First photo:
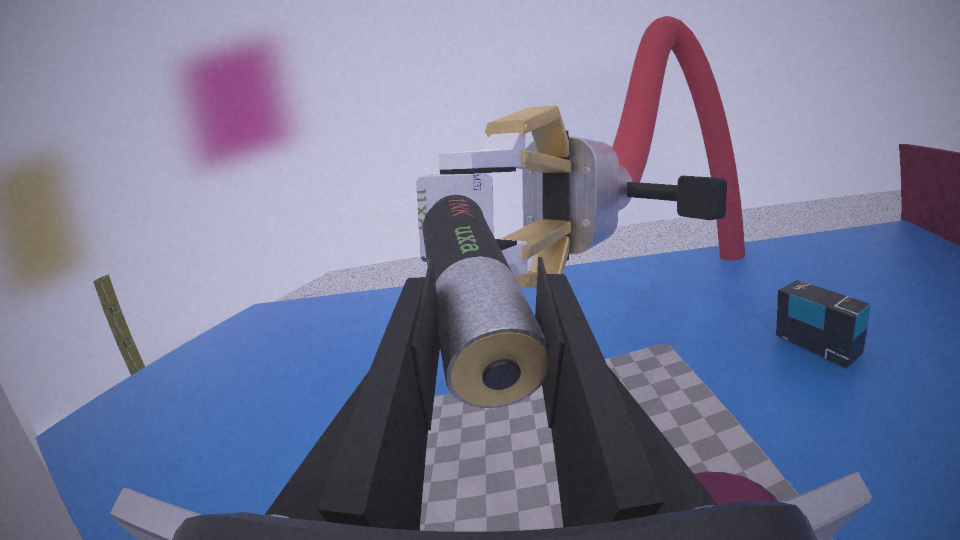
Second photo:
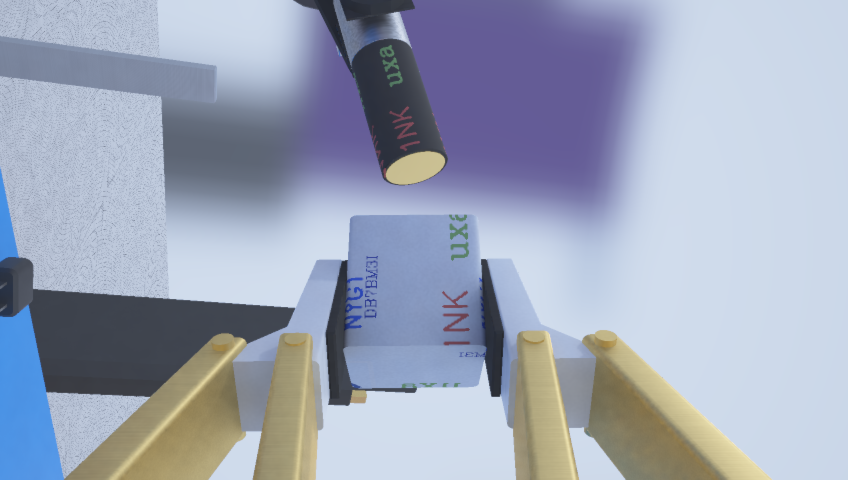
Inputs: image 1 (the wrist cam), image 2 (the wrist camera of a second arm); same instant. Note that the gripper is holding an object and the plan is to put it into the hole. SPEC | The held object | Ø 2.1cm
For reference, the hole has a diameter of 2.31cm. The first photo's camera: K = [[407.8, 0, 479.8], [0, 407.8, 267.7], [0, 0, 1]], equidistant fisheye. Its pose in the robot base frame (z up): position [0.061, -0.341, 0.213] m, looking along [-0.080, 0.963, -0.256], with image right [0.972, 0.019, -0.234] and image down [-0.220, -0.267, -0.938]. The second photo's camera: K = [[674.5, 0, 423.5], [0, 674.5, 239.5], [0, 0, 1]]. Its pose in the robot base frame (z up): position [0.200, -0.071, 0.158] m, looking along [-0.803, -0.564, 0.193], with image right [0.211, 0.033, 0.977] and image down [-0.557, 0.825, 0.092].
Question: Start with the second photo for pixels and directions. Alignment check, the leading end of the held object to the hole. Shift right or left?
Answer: left
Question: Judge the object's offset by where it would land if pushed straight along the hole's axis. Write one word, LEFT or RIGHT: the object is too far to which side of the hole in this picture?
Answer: RIGHT
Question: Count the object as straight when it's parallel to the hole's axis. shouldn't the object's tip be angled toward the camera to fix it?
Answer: yes
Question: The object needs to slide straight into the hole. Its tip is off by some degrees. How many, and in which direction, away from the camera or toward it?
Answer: 8.5 degrees, away from the camera.
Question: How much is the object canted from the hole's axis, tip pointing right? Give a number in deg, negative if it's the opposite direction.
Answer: +14.7
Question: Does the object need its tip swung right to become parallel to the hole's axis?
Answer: no
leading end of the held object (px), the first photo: (453, 227)
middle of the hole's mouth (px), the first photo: (455, 223)
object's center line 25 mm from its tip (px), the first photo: (464, 261)
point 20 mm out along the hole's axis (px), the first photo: (454, 231)
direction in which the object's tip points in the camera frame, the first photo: [-0.18, -0.48, 0.86]
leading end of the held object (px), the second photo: (415, 168)
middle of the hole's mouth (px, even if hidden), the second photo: (407, 243)
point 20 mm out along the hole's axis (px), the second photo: (407, 186)
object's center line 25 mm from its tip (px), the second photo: (395, 102)
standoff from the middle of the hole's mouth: 26.8 mm
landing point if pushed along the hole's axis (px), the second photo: (416, 243)
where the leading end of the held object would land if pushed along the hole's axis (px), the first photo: (455, 217)
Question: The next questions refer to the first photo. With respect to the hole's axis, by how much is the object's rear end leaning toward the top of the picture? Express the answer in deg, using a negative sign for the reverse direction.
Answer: -14.4
